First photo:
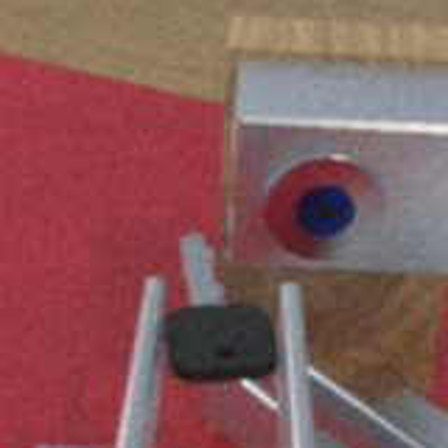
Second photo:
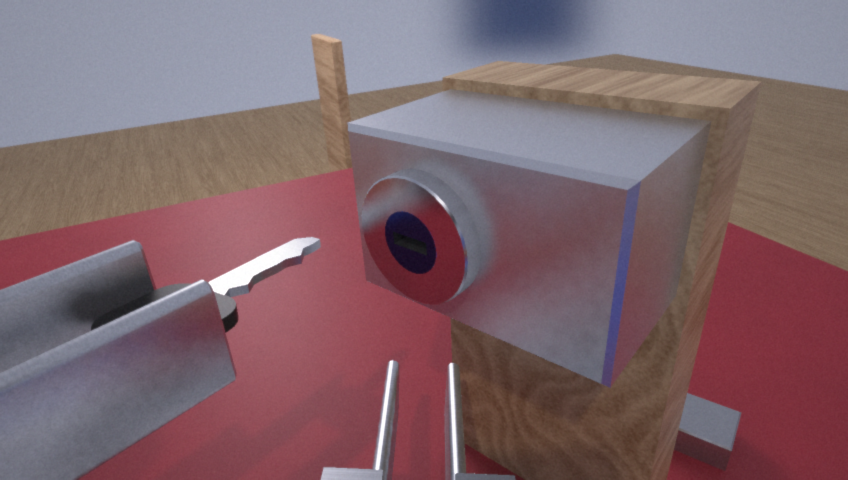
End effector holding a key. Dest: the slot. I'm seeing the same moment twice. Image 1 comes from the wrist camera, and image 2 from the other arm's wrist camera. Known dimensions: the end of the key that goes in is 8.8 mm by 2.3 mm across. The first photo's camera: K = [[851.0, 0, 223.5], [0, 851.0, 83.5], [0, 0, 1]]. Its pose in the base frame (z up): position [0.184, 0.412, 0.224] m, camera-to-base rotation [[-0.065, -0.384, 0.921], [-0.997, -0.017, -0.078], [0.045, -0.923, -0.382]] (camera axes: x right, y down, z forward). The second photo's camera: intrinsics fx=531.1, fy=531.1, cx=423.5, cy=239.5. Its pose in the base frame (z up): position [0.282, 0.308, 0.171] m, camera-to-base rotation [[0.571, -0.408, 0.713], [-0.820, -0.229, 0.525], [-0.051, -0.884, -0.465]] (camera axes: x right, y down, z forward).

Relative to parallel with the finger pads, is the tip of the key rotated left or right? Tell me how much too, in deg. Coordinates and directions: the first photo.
left, 9 deg
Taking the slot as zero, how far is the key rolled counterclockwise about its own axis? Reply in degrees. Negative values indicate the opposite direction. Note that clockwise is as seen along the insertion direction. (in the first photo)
+1
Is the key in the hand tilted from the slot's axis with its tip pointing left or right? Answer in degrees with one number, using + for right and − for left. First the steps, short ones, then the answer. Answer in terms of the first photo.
Tip at (196, 237)
50 mm back along its center line: (225, 363)
If it were straight, that would be at (182, 380)
The difference has a component of 44.2 px right
At about 5.2 px/mm, that's 44.2 / 5.2 = 8.5 mm
Its back end leans asin(8.5 / 50) = 10° that way, so its tip points left
So: -10
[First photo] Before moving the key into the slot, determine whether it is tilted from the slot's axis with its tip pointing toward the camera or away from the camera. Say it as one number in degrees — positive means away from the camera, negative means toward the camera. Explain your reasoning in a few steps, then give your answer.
If it were straight, the key would be seen about 33° from end-on
It's seen about 29° from end-on
Its back end leans 33 - 29 = 4° toward the camera, so its tip points away from the camera
So: +4
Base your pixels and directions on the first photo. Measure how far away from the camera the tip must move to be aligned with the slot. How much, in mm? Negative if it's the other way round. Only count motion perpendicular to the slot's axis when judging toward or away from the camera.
-5.7
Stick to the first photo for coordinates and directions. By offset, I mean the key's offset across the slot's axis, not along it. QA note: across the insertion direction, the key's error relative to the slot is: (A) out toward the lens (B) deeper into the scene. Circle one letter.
B
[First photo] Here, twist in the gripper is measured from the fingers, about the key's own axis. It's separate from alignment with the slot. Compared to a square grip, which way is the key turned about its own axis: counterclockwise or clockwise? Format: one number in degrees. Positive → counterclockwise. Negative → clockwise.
0
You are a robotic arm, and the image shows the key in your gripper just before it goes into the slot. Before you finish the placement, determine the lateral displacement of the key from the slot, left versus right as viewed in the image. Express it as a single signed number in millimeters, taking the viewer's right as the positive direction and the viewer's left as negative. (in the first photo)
-31.8 mm
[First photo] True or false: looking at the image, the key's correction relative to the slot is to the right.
True
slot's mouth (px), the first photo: (324, 210)
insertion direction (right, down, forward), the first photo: [0.02, -0.38, 0.92]
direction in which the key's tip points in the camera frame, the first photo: [-0.14, -0.31, 0.94]
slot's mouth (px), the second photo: (409, 243)
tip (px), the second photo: (316, 242)
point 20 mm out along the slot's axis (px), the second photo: (340, 284)
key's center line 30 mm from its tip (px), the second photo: (221, 292)
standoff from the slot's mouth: 1.6 mm
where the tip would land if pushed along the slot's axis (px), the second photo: (321, 239)
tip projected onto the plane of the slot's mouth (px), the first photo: (196, 234)
